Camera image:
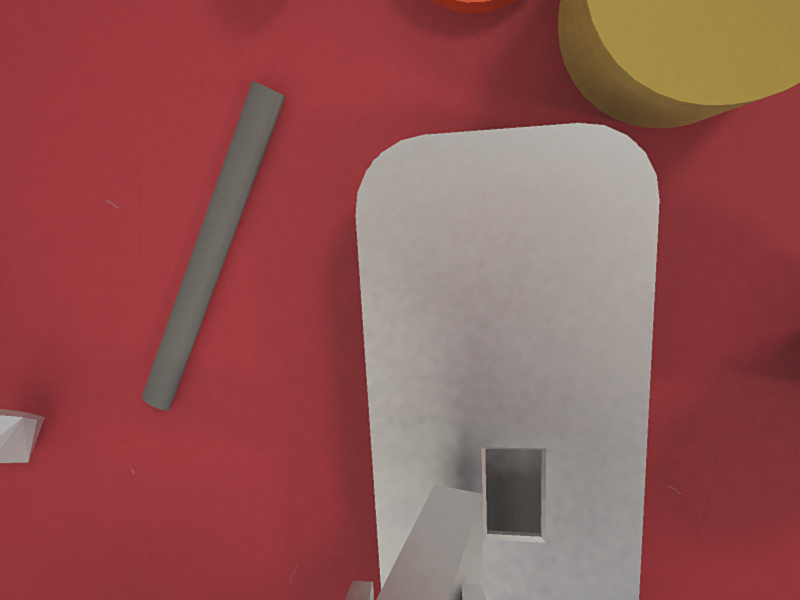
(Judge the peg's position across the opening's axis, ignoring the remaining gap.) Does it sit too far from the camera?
Yes.
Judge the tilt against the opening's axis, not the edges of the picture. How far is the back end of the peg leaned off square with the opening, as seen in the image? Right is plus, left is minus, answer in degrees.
-12°
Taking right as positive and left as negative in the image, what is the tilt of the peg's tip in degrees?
12°
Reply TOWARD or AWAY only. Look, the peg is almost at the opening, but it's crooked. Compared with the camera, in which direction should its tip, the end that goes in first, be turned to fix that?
AWAY
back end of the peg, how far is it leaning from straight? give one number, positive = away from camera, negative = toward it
+2°
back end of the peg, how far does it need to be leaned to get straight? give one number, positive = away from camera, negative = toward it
-2°
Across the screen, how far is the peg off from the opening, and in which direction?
10.9 mm to the left
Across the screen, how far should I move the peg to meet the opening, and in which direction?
10.9 mm to the right
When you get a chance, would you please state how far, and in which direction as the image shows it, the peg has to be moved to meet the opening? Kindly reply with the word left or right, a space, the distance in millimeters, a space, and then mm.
right 10.9 mm
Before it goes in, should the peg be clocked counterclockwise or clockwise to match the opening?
counterclockwise
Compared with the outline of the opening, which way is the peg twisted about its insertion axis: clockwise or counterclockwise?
It's twisted clockwise.
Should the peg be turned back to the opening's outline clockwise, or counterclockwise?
counterclockwise
